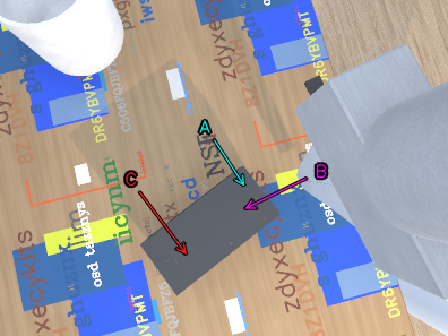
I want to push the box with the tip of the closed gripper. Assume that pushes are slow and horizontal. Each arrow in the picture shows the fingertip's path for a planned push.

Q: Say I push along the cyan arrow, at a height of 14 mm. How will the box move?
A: It slides, and turns clockwise by about 25° (seen from above).
